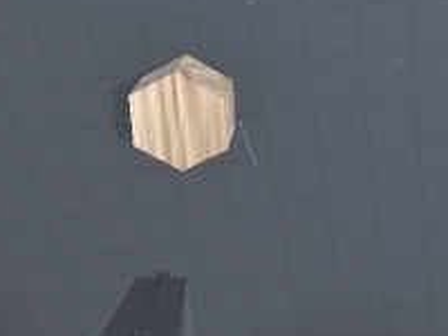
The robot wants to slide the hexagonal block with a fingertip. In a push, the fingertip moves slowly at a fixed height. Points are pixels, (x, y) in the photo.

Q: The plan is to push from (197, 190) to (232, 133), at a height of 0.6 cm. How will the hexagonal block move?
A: It slides, and turns counterclockwise by about 20° (seen from above).

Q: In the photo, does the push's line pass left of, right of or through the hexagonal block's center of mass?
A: Right of it

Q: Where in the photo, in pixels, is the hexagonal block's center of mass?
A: (184, 112)

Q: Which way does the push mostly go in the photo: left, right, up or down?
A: up
